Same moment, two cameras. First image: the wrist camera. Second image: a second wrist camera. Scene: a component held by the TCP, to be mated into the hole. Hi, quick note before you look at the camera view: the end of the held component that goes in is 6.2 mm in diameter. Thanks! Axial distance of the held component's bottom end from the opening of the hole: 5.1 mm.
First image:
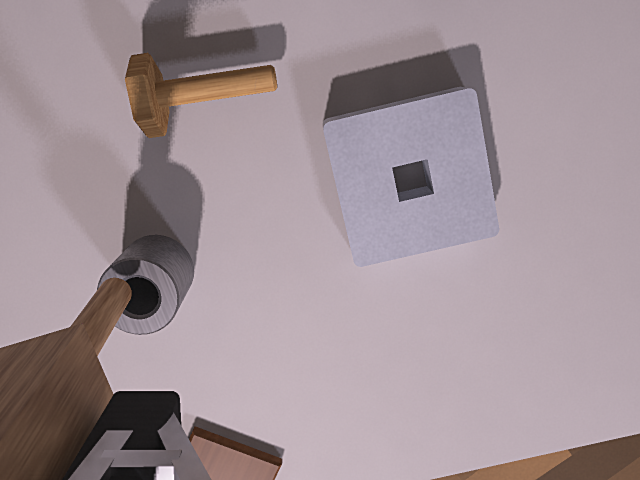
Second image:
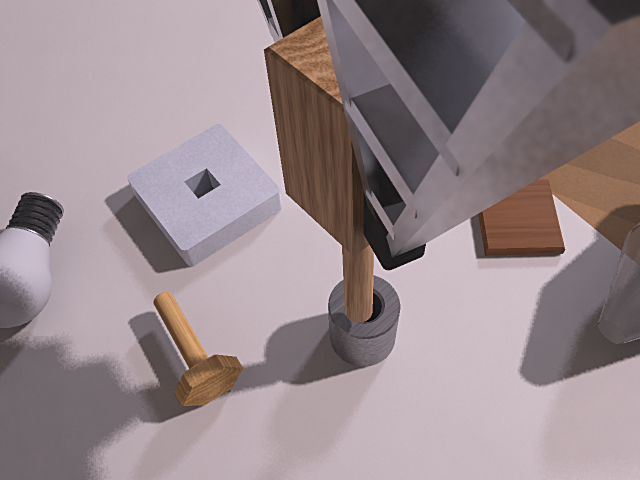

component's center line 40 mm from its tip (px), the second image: (357, 200)
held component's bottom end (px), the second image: (358, 310)
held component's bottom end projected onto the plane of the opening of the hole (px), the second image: (358, 319)
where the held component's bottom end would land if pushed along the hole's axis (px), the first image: (122, 284)
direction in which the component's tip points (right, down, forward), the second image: [0.05, 0.57, 0.82]
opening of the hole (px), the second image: (364, 304)
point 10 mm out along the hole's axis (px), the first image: (124, 315)
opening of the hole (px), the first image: (137, 297)
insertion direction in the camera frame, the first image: [-0.01, -0.26, 0.96]
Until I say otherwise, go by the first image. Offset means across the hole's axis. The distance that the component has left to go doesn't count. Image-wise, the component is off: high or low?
High
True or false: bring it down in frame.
True
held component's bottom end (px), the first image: (115, 292)
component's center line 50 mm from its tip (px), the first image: (22, 434)
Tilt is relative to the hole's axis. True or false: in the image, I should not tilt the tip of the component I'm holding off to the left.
True
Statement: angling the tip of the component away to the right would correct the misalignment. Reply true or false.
true
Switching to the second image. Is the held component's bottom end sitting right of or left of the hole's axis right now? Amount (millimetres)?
left, 1.2 mm
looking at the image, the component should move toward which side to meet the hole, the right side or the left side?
the right side
